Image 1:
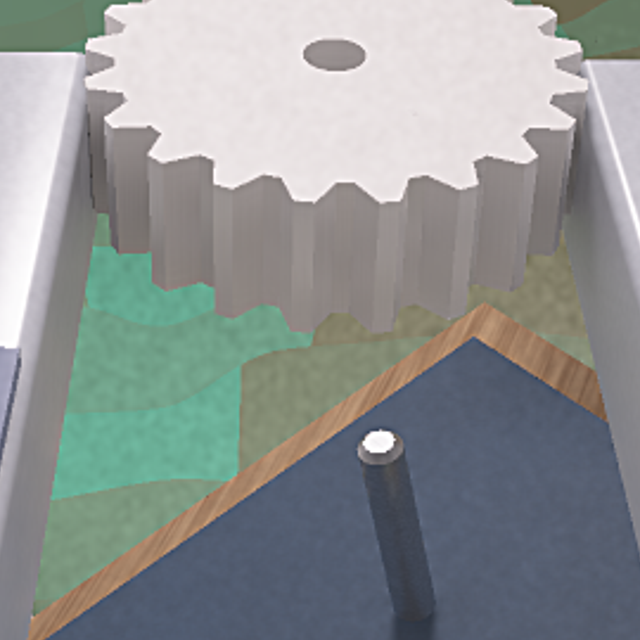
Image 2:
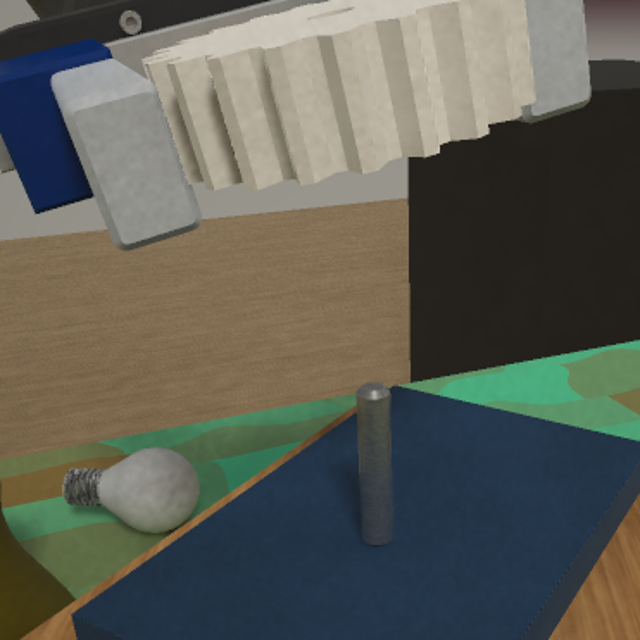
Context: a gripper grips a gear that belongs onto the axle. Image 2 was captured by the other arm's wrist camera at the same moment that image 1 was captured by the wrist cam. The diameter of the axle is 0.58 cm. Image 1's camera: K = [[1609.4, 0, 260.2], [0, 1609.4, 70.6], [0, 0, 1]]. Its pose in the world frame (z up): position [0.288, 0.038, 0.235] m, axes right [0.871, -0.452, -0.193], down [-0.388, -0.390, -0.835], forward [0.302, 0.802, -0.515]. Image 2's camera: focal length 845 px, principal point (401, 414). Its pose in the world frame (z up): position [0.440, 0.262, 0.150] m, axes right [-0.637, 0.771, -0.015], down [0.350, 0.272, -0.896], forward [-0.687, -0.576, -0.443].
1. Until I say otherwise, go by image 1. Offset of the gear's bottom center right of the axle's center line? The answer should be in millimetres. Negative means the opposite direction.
+1
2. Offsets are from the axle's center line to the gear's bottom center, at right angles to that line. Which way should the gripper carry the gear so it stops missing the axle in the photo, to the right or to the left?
It should carry it to the left.
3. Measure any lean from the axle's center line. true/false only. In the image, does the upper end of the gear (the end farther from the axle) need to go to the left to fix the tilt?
true
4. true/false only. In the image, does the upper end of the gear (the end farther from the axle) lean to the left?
false
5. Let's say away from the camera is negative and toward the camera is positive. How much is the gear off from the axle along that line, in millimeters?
+1 mm
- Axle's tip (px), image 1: (379, 441)
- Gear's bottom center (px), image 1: (330, 176)
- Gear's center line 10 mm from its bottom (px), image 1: (332, 100)
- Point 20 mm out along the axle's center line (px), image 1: (352, 320)
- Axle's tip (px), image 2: (372, 386)
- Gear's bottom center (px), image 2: (356, 128)
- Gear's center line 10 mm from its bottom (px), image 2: (340, 57)
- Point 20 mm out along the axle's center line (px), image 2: (369, 271)
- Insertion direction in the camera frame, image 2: [0.01, 0.90, 0.44]
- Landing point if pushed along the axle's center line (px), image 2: (365, 385)
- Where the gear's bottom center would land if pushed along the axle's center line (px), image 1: (387, 444)
